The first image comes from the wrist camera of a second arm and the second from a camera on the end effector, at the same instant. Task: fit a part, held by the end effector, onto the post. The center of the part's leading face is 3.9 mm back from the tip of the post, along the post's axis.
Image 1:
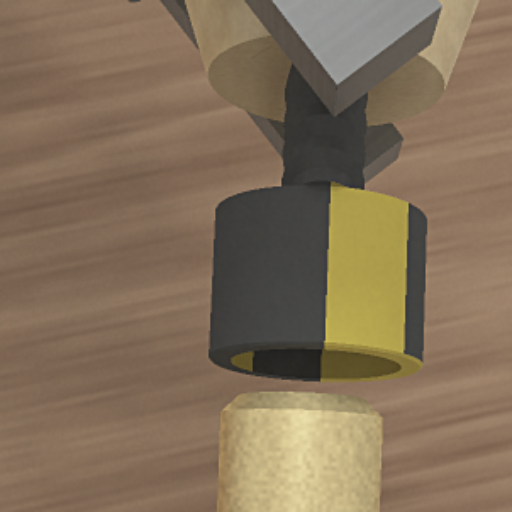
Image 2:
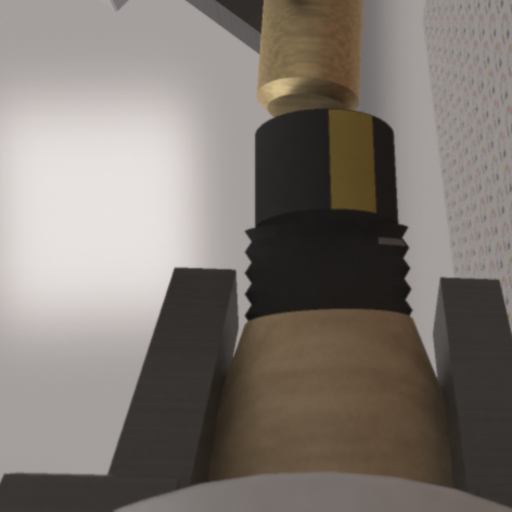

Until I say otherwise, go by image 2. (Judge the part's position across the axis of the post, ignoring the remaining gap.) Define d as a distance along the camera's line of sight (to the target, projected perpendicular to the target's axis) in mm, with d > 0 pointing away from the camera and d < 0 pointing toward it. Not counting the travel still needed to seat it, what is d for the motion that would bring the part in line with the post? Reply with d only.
-1.2
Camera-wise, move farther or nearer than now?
Nearer
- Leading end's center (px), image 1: [316, 365]
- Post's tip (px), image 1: [302, 397]
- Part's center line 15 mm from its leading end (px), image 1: [321, 232]
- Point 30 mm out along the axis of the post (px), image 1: [312, 121]
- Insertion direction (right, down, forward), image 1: [-0.03, 1.00, -0.03]
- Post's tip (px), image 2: [307, 110]
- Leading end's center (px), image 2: [324, 136]
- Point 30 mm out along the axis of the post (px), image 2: [297, 284]
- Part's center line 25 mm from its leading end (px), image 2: [328, 280]
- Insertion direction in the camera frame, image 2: [0.02, -0.96, 0.28]
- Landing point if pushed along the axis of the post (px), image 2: [325, 115]
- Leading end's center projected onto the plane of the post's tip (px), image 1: [314, 400]
